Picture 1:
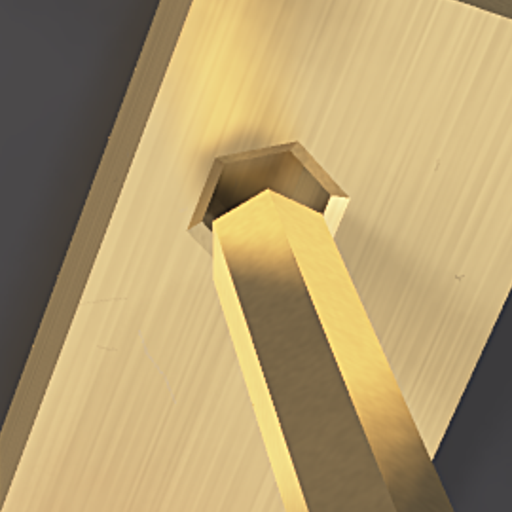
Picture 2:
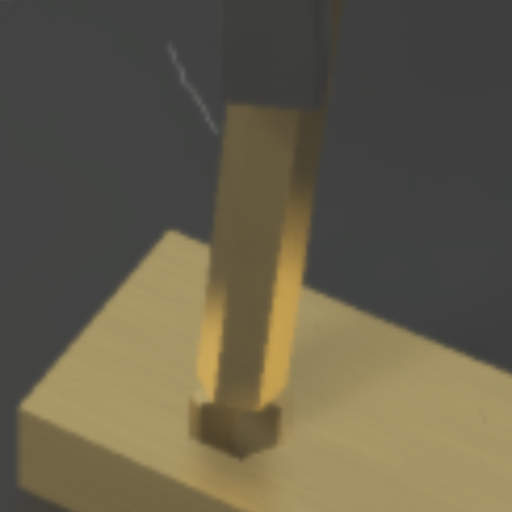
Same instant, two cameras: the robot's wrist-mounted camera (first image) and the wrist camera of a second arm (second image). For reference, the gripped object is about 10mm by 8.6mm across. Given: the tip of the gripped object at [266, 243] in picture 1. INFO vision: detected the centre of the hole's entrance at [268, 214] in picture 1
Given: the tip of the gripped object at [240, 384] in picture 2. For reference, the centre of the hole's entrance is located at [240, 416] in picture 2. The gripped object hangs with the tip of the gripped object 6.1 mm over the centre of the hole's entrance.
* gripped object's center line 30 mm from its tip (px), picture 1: [341, 444]
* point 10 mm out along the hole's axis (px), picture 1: [284, 267]
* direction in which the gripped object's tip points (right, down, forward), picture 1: [-0.17, -0.42, 0.89]
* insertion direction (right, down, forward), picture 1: [-0.13, -0.41, 0.90]
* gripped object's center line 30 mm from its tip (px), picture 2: [268, 175]
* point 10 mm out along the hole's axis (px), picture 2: [247, 354]
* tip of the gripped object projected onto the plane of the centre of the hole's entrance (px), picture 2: [236, 422]
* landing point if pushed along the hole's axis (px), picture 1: [257, 211]
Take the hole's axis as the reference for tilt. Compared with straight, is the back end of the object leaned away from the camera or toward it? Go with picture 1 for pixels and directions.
Away from the camera
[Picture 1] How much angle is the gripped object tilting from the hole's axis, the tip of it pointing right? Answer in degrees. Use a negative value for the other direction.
-2
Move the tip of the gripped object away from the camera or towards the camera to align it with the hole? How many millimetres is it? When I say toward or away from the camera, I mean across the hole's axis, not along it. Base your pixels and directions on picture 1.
away, 0.6 mm
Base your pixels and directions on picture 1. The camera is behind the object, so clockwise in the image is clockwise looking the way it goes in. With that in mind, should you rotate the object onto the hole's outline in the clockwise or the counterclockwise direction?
Rotate it in the clockwise direction.
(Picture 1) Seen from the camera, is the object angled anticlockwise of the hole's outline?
Yes
